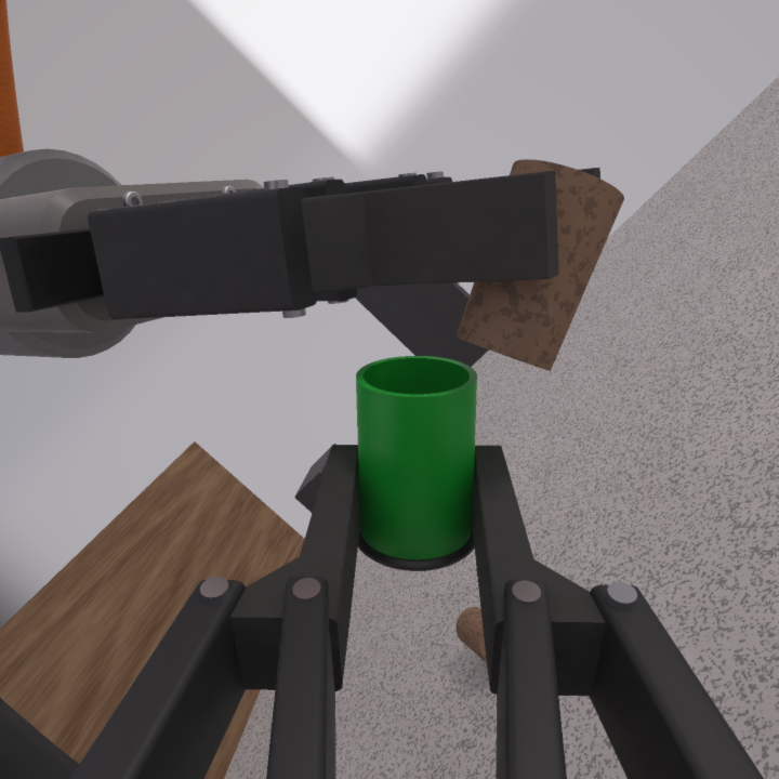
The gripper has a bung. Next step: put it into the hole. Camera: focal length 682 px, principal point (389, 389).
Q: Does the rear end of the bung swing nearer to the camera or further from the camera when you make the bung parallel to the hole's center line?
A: nearer
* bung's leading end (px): (502, 353)
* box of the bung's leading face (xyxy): [455, 337, 550, 371]
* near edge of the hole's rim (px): (412, 394)
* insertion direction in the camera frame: [0.01, 0.93, 0.36]
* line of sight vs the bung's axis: 89°
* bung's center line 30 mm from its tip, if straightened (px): (510, 200)
